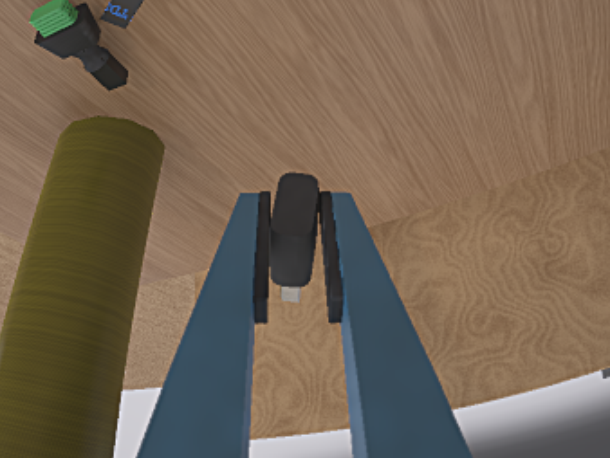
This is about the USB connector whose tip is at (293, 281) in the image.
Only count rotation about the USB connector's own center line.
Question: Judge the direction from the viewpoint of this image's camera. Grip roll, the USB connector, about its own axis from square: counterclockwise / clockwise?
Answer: clockwise

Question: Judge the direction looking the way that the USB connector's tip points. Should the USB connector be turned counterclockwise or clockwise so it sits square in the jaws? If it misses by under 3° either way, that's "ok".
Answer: counterclockwise

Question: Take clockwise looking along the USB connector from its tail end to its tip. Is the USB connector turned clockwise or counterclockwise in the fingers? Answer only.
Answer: clockwise

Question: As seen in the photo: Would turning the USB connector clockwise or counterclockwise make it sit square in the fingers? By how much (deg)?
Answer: 8.7° counterclockwise
